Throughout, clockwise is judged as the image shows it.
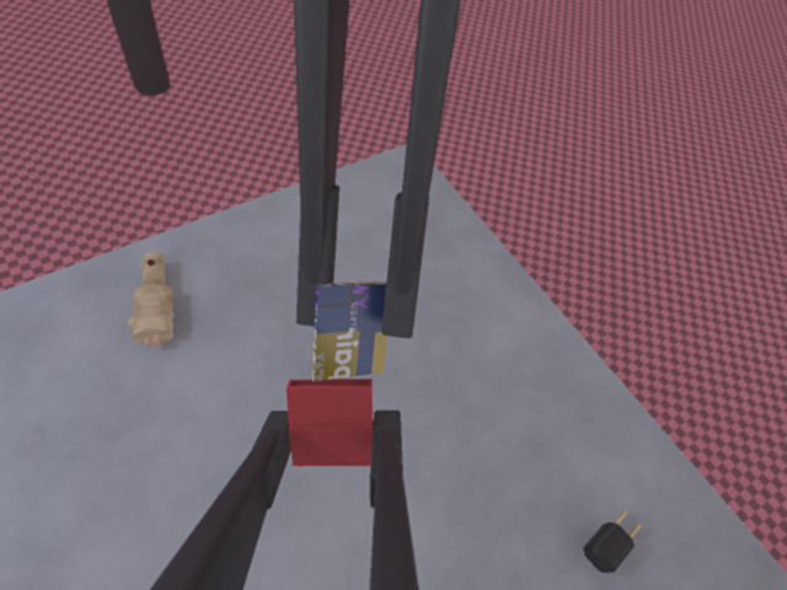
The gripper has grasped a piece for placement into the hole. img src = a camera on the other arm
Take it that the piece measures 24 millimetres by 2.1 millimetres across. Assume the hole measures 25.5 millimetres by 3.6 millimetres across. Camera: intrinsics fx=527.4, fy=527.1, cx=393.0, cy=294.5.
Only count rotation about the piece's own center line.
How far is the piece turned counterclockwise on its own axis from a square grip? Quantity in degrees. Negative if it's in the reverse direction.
28
